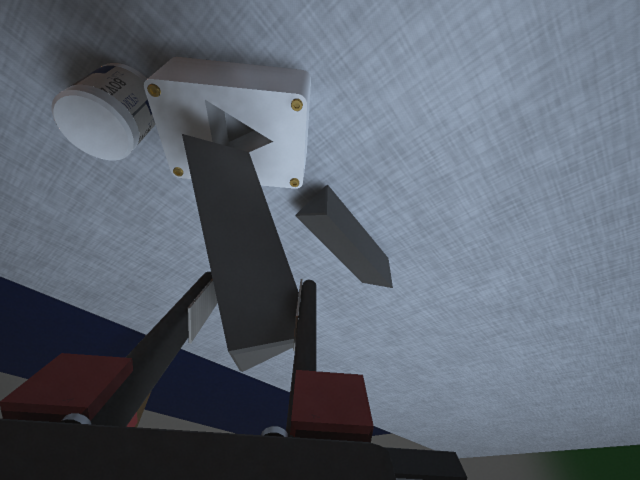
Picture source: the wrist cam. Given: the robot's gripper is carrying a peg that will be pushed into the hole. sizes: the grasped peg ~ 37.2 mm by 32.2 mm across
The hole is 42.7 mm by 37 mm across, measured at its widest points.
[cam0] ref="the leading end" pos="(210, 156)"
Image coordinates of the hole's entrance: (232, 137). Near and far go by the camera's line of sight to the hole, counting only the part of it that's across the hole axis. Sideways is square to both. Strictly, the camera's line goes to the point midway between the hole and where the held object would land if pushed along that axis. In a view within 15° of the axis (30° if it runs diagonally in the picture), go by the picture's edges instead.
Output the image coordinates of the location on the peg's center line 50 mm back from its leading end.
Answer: (229, 227)
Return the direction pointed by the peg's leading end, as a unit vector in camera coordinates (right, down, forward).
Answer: [-0.35, -0.81, 0.47]
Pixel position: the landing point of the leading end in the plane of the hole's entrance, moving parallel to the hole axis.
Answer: (219, 140)
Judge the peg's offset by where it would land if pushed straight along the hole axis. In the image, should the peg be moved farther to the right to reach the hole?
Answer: Yes
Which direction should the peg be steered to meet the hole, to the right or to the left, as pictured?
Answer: It should be steered to the right.
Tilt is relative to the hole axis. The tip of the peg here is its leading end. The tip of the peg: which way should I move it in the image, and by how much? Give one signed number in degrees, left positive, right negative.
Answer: -26.2°
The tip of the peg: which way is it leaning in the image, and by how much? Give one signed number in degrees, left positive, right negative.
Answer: 26.2°
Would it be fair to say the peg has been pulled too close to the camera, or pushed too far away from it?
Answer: pushed
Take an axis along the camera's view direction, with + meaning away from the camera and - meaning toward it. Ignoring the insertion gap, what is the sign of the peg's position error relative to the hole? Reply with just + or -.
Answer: +
